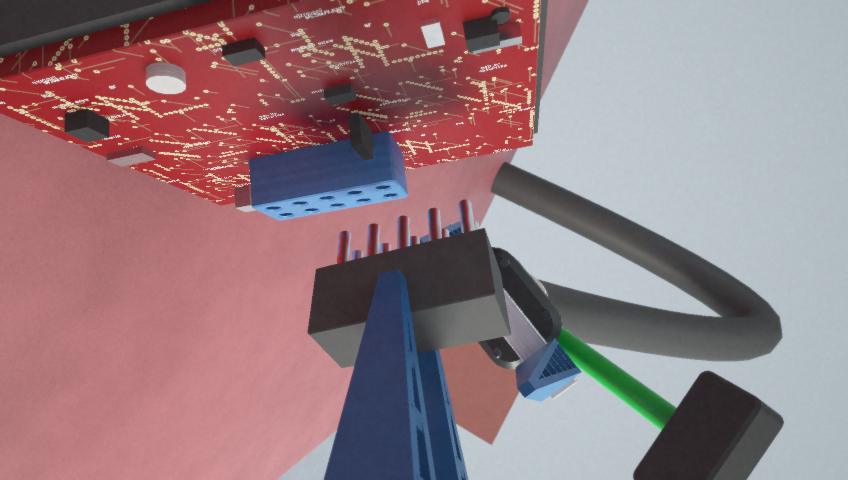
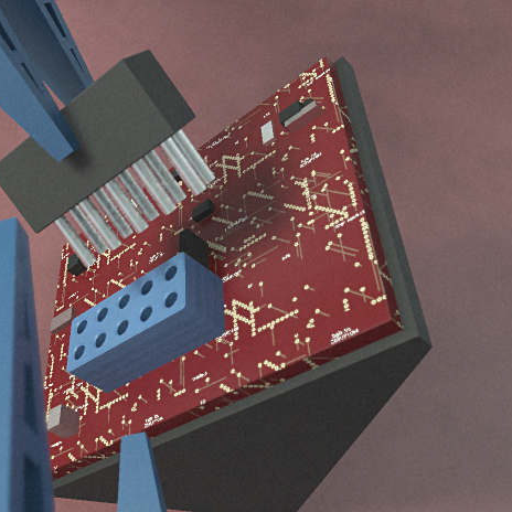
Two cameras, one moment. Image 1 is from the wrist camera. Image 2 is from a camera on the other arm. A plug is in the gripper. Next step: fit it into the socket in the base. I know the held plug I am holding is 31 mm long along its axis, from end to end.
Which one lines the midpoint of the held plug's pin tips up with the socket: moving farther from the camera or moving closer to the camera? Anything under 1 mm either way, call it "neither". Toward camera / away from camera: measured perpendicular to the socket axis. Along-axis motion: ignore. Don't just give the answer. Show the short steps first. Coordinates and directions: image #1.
Image #1: leading end at (408, 230), socket at (332, 202)
Image #2: leading end at (148, 223), socket at (122, 313)
Let g be the gap along the axis, d the offset away from image #1's camera, and s the offset to the right in image #1
s ≈ 19.5 mm
In image #1 it looks 8.6 mm out along the axis: 0.96 g + 0.29 d - 0.02 s = 8.6
In image #2 it looks -20.3 mm across the axis (down is positive): 0.87 d - 0.5 s = -20.3
Solving: g = 13.0 mm, d = -12.1 mm
Answer: farther

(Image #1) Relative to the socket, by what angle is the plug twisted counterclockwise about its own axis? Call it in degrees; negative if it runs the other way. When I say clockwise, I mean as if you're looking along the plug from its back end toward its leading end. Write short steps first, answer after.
Across its leading end, its midline runs from (346, 245) to (474, 213)
Matched to the socket, that would run from (344, 242) to (475, 217)
So it's rolled about 5° counterclockwise
Answer: +5

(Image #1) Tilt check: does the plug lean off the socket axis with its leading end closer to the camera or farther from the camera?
farther
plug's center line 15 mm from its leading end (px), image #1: (409, 276)
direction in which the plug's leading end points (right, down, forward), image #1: [-0.04, -0.75, 0.66]
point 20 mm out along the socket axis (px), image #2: (60, 275)
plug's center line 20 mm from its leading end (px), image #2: (96, 151)
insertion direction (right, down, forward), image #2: [0.73, 0.48, 0.48]
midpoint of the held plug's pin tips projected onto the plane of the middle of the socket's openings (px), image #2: (188, 252)
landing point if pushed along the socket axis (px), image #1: (402, 181)
